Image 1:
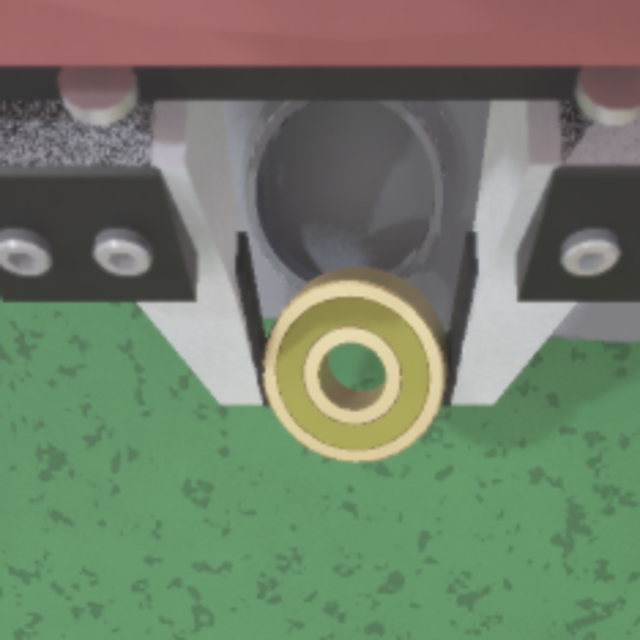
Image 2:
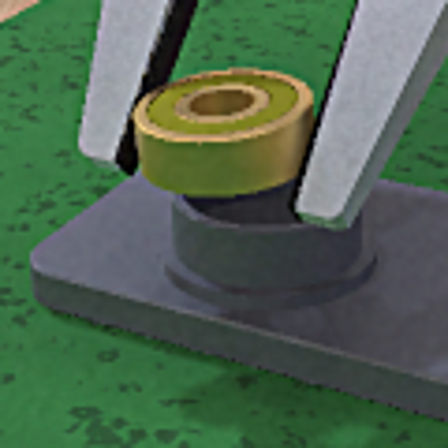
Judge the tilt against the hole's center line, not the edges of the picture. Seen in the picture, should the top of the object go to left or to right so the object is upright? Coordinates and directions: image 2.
right
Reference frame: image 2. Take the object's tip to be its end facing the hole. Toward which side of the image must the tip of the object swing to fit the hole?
Left
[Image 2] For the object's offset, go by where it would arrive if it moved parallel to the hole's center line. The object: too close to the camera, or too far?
Too close
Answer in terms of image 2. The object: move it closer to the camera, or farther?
Farther
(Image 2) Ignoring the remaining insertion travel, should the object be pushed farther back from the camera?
Yes.
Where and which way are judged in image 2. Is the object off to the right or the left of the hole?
It's off to the left.
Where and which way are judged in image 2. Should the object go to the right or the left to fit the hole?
It should go to the right.
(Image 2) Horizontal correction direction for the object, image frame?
right
